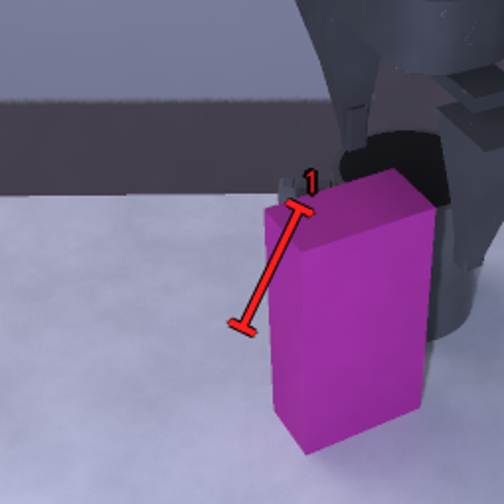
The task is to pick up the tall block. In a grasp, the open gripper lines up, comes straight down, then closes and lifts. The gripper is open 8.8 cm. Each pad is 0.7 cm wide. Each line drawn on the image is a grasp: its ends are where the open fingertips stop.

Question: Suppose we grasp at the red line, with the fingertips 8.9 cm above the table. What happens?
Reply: It slips out as the fingers close.
